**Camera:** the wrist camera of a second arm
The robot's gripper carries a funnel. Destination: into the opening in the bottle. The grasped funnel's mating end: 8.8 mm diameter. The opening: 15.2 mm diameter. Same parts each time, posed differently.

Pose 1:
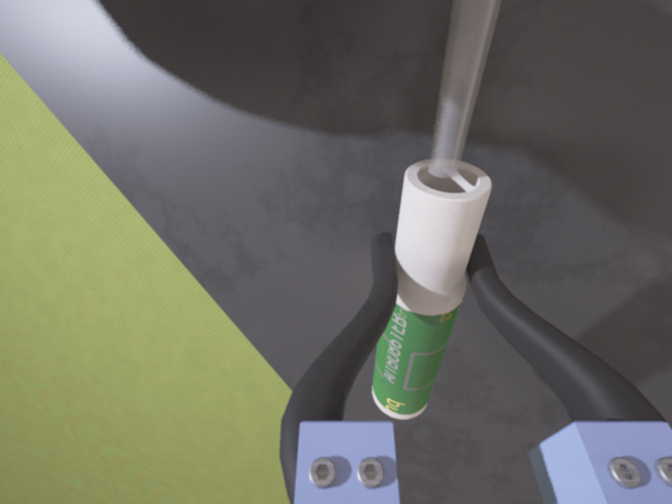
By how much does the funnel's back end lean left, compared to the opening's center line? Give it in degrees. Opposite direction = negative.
0
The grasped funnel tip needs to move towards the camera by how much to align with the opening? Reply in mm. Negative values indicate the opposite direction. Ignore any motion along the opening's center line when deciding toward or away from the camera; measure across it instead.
0.5
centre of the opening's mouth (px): (447, 177)
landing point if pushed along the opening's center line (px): (441, 175)

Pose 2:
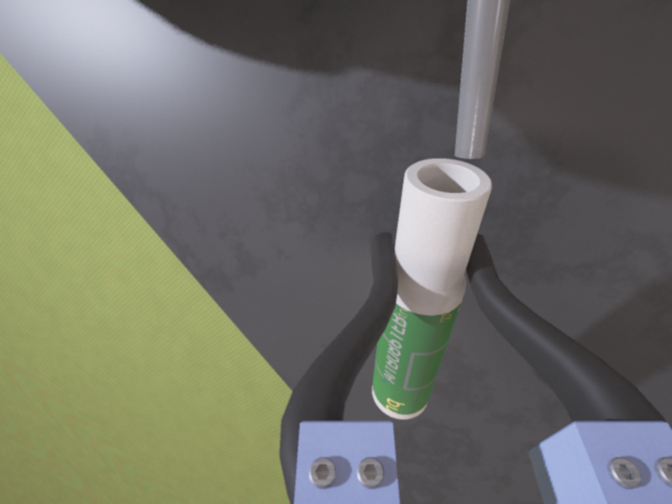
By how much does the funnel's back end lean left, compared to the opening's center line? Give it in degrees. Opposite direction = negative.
7
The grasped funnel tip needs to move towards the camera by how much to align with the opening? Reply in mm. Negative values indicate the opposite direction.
5.6
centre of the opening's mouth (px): (447, 177)
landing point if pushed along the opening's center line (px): (465, 169)

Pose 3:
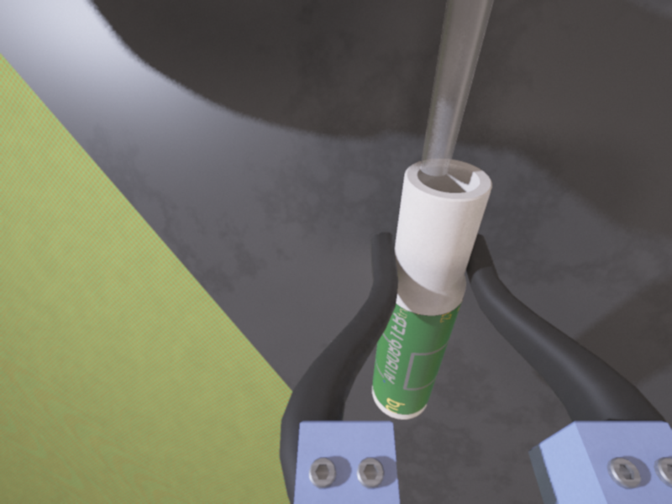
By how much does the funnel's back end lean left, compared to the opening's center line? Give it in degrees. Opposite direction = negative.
-1
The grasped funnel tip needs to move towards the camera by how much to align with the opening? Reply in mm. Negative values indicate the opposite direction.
2.7
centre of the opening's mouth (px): (447, 177)
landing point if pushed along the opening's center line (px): (434, 170)

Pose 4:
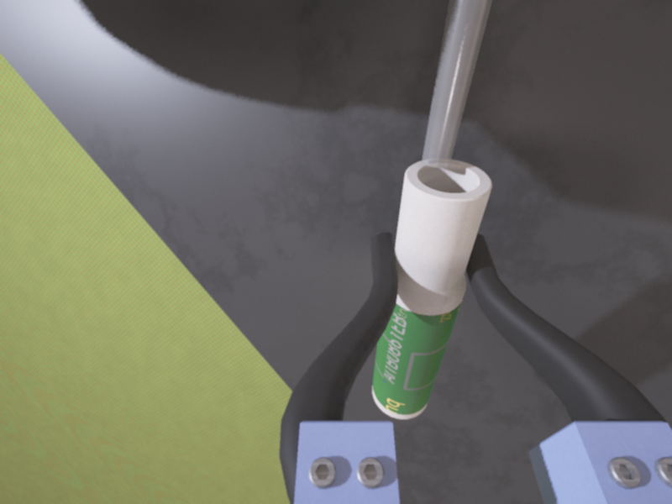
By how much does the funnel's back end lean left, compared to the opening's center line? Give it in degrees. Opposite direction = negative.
-1
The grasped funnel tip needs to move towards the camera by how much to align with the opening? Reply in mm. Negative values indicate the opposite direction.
5.1
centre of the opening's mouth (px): (447, 177)
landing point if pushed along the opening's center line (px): (435, 165)

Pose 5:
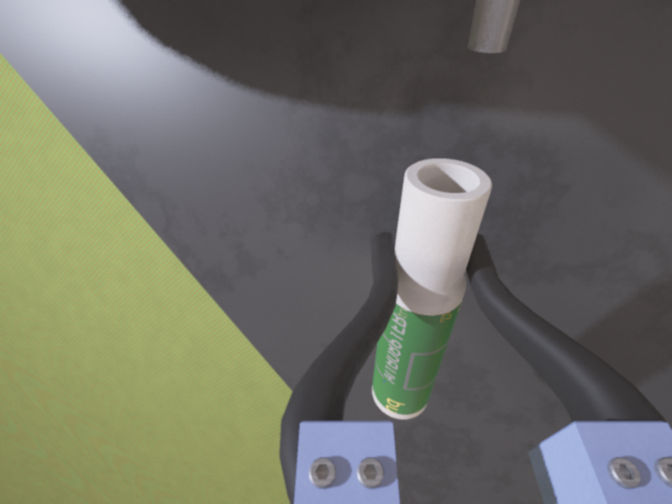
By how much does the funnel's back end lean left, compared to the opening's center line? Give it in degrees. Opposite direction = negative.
0
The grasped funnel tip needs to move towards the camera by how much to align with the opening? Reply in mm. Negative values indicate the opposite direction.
-0.9
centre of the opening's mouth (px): (447, 177)
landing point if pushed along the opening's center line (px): (455, 180)

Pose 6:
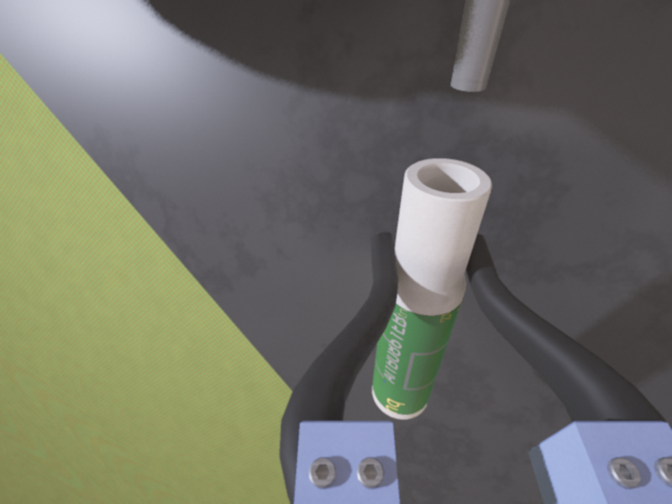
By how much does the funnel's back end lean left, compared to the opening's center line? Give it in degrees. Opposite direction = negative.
0
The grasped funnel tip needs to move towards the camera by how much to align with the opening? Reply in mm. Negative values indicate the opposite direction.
0.0
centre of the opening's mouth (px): (447, 177)
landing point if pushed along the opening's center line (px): (447, 177)
